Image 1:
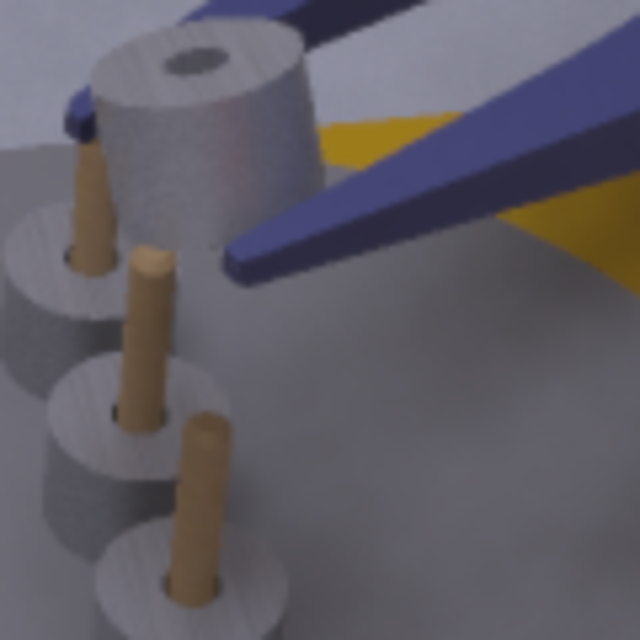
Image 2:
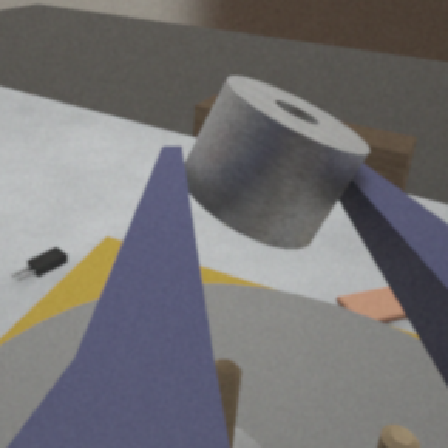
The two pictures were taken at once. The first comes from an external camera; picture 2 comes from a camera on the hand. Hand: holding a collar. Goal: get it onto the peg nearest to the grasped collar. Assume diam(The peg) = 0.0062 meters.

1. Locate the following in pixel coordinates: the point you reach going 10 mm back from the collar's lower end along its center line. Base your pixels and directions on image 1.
(207, 126)
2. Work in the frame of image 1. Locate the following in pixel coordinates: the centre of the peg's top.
(208, 421)
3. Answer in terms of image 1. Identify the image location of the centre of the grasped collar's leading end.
(222, 204)
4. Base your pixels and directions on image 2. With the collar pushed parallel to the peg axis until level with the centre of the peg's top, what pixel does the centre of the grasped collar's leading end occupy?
(228, 361)
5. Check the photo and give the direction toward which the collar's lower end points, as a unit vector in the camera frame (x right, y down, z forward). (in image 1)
[0.17, 0.86, 0.48]
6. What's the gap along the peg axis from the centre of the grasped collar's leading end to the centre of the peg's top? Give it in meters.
0.0361 m
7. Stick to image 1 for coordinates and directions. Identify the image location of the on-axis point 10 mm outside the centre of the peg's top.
(215, 363)
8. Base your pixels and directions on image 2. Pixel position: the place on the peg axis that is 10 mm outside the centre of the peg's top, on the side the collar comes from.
(230, 325)
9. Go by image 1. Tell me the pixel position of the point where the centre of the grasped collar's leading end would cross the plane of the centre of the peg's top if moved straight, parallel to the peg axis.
(199, 423)
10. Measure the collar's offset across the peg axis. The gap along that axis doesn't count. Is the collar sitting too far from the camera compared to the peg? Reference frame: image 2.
Yes
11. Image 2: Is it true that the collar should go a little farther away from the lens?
No
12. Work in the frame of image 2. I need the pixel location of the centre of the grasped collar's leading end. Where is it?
(245, 202)
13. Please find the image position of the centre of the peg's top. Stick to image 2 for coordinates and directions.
(226, 366)
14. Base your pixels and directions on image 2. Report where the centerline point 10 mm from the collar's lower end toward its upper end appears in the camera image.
(273, 154)
